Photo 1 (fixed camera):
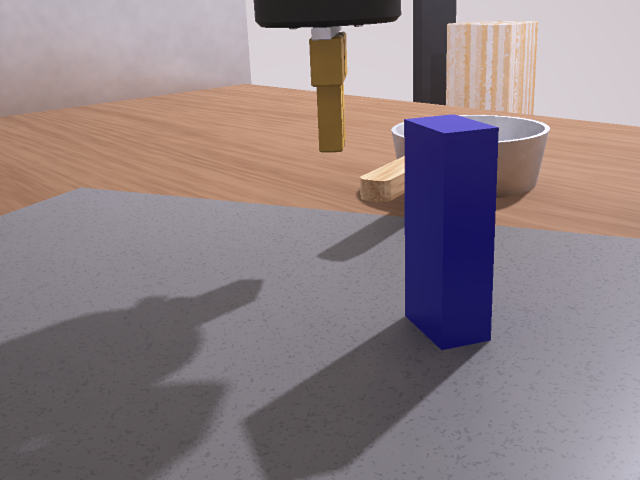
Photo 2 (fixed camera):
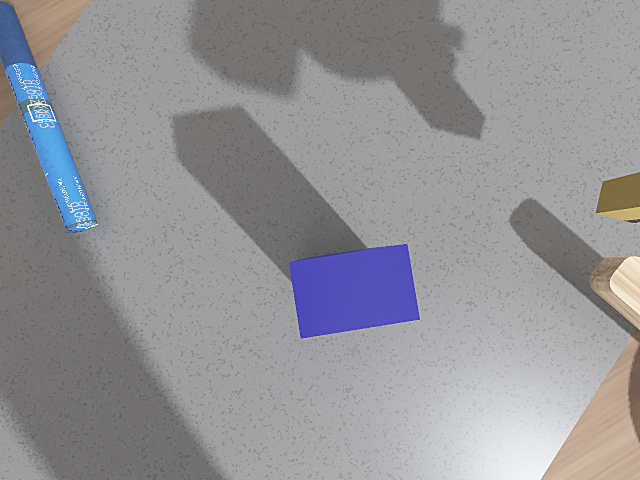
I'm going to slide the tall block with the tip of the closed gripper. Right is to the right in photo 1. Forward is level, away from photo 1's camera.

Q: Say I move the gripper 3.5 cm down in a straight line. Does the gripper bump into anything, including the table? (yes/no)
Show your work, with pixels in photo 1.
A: Path of the gripper's tip: [332, 147] to [334, 202]
Height above the table: 6.8 cm to 3.3 cm
Nothing is in the way.
Answer: no
